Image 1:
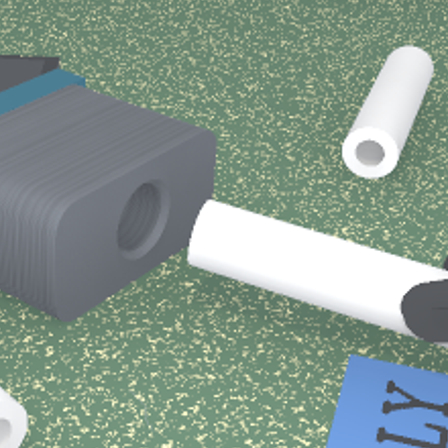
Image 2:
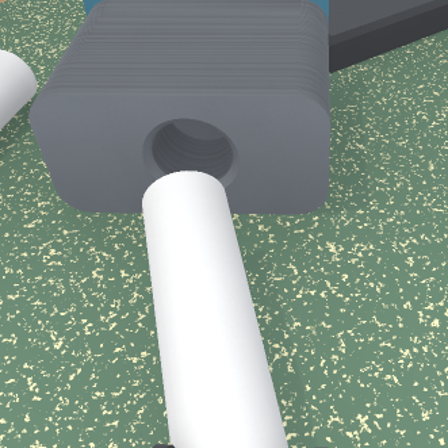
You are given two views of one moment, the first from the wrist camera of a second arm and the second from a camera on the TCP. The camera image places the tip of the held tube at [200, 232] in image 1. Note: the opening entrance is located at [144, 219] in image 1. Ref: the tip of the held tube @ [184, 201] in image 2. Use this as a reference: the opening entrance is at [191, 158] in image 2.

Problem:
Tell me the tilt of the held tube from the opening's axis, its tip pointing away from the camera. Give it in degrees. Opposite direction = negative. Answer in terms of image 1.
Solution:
-16
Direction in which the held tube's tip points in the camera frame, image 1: [-0.90, -0.29, 0.32]
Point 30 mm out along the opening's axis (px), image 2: [168, 253]
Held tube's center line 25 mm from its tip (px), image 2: [202, 297]
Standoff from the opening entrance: 17.0 mm
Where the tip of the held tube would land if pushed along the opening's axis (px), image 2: [196, 152]
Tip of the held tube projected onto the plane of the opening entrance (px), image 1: [147, 210]
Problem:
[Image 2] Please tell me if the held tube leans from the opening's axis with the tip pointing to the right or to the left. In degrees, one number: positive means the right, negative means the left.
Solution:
-17
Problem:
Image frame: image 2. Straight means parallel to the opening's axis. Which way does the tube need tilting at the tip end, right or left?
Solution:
Right
